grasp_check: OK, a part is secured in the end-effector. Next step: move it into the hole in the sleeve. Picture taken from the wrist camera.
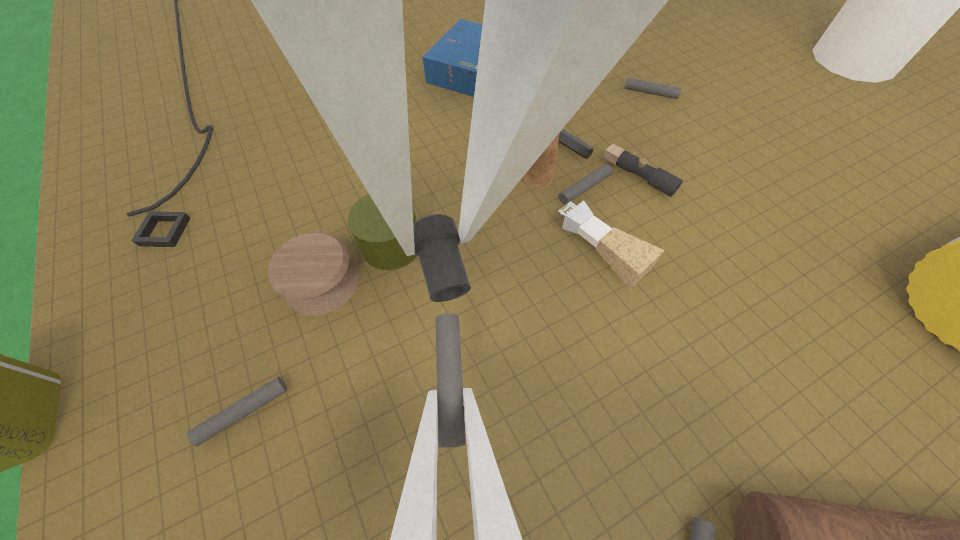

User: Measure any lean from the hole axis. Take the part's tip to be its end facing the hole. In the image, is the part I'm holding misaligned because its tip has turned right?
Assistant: Yes
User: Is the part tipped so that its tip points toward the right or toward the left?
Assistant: Its tip points toward the right.
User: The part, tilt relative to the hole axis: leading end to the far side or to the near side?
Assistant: Far side
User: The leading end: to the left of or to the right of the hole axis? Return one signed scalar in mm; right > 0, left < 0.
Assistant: -3.3
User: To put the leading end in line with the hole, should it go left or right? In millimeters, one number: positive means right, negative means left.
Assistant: 3.3
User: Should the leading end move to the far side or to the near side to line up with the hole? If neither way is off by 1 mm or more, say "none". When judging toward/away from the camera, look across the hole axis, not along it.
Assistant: Near side
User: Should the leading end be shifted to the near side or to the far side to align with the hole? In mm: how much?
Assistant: Near side, 2.6 mm
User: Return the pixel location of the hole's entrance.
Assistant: [450, 293]
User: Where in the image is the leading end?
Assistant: [447, 318]
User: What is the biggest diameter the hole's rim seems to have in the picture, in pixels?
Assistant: 31 px
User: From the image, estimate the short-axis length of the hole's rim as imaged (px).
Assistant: 10 px
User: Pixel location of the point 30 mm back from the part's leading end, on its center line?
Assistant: [450, 413]
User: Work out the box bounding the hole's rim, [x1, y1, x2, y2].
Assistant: [435, 286, 465, 299]
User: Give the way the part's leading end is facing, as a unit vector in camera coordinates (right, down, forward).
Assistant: [-0.08, -0.86, 0.51]
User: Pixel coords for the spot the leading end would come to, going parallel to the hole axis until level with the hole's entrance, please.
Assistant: [441, 298]
